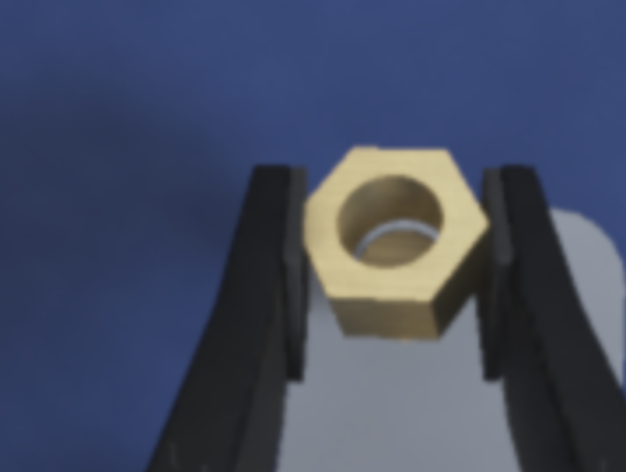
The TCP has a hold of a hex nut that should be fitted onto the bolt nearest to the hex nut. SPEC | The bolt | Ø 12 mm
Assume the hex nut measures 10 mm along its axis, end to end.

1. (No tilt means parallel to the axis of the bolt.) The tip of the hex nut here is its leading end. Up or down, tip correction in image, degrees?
Up 21°

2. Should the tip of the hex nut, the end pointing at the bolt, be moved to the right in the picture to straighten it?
No
